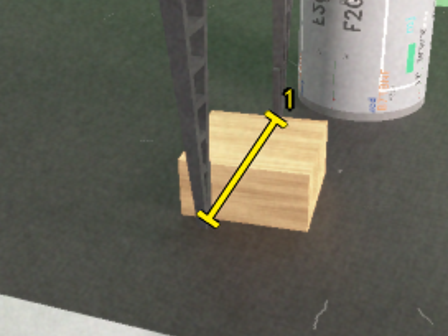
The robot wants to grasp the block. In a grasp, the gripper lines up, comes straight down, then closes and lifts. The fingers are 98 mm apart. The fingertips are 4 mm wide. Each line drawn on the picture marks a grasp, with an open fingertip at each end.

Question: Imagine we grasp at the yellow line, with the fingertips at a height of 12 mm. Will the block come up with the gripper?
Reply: Yes.
